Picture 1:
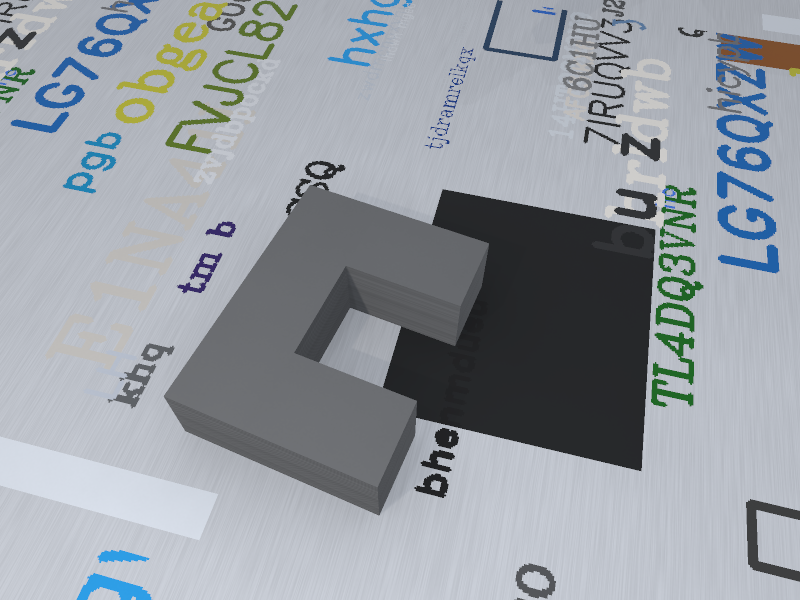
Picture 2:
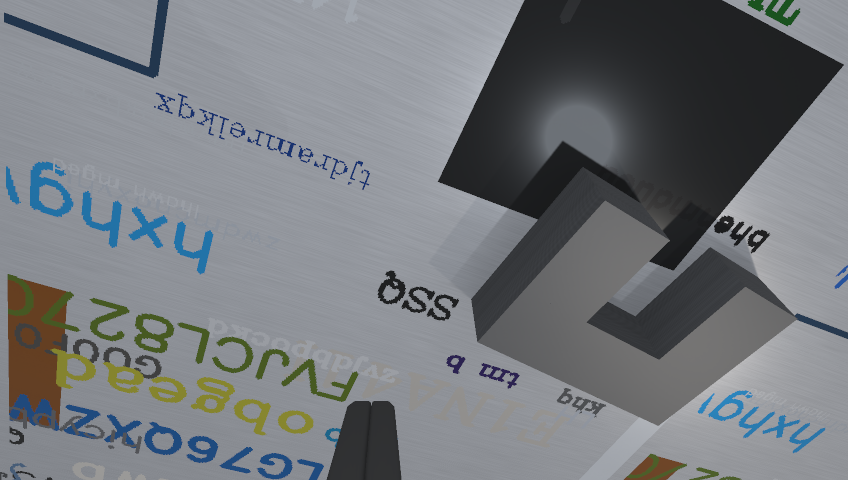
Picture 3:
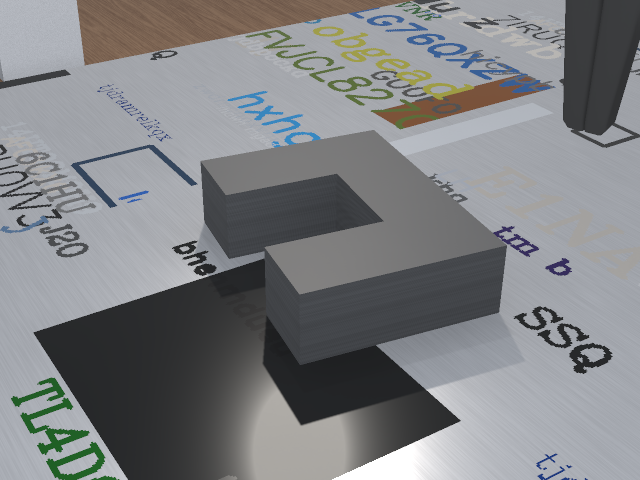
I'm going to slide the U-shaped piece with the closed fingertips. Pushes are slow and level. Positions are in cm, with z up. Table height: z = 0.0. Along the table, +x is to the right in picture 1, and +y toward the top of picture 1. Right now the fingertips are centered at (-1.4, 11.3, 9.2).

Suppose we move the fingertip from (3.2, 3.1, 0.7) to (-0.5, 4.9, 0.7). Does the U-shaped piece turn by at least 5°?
Yes
